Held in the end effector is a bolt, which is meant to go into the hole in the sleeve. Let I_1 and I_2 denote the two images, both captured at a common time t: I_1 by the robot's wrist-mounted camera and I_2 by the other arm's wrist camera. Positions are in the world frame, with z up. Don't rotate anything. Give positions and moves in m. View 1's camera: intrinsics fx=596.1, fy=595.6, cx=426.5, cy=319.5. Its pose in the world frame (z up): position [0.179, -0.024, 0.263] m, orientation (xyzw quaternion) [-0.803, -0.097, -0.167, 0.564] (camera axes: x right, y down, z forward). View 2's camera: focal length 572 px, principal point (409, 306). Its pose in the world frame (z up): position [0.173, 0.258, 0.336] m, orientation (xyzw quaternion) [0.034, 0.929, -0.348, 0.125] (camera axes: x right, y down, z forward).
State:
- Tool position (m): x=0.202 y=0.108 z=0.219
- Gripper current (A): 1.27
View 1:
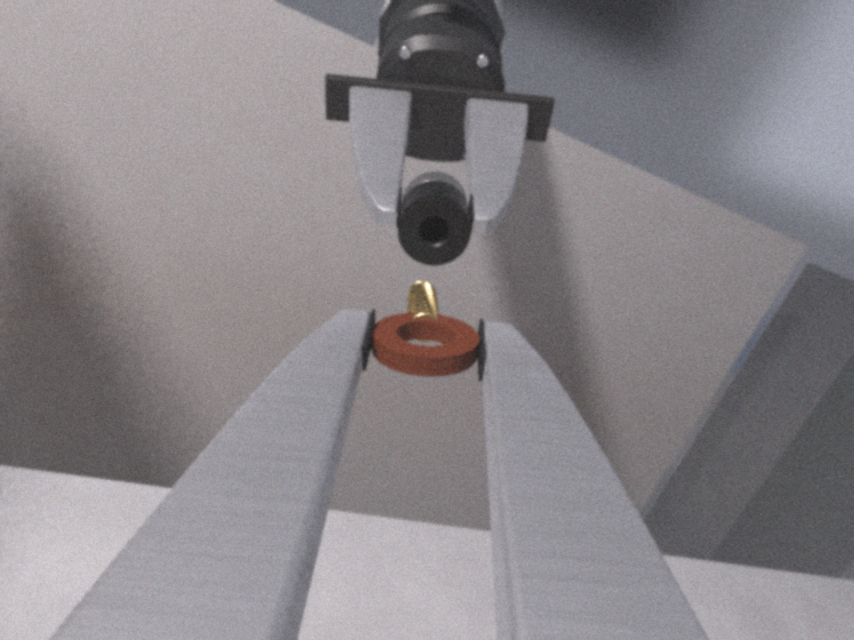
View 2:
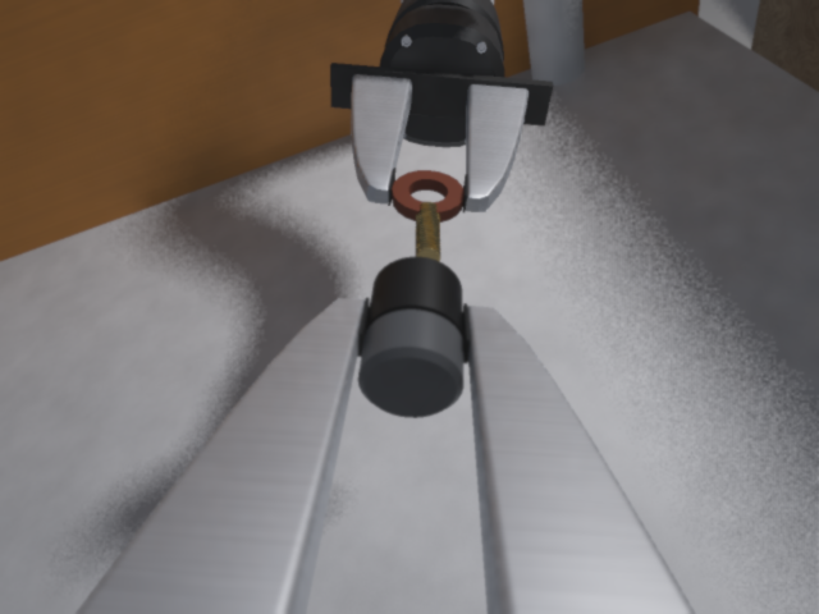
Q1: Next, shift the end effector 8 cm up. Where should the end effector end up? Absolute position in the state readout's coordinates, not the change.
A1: x=0.202 y=0.108 z=0.299
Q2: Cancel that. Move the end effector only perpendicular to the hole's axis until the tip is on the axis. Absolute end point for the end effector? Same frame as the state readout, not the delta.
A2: x=0.202 y=0.107 z=0.228
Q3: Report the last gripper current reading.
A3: 1.27 A
